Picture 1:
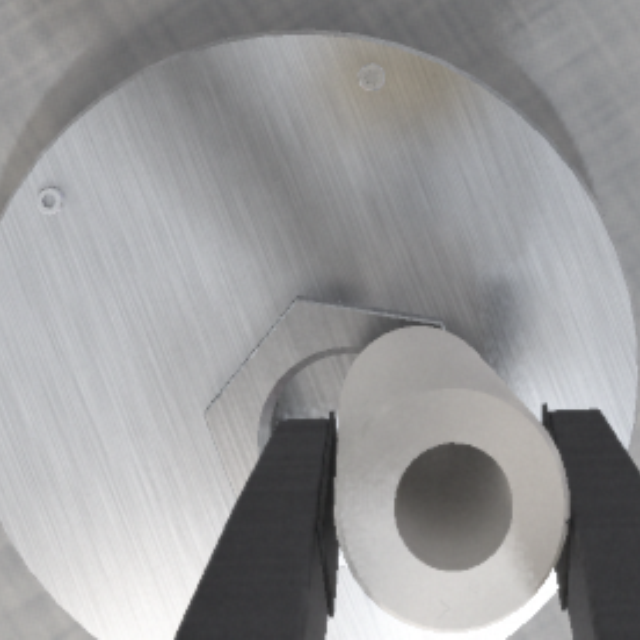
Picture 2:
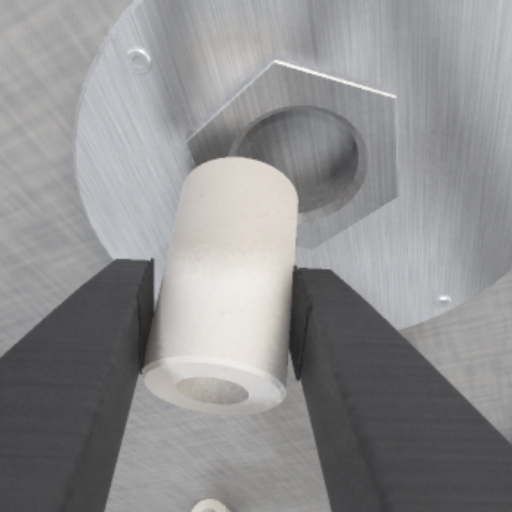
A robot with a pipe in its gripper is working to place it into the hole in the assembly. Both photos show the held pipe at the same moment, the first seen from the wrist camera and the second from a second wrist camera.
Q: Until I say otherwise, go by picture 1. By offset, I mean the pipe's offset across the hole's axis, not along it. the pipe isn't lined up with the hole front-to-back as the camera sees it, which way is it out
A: forward, toward the camera
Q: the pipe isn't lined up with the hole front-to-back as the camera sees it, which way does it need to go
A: back, away from the camera
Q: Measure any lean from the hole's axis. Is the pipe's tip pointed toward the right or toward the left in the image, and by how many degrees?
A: Toward the left, 3°
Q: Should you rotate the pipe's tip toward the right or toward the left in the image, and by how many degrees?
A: Toward the right, 3°
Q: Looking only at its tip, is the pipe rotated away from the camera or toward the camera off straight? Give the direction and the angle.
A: Away from the camera, 10°
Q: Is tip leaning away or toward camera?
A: away
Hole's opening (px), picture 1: (349, 438)
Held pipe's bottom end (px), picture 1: (418, 408)
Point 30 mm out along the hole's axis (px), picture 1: (336, 527)
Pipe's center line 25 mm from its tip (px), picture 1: (432, 447)
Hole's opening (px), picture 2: (296, 170)
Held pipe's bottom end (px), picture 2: (239, 201)
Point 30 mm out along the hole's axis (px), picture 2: (302, 257)
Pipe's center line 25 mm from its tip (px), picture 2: (227, 284)
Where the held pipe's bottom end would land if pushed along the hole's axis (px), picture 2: (240, 189)
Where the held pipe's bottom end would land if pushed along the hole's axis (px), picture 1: (418, 398)
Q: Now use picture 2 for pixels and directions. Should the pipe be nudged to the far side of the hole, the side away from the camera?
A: No
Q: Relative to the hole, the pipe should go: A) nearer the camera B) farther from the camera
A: A
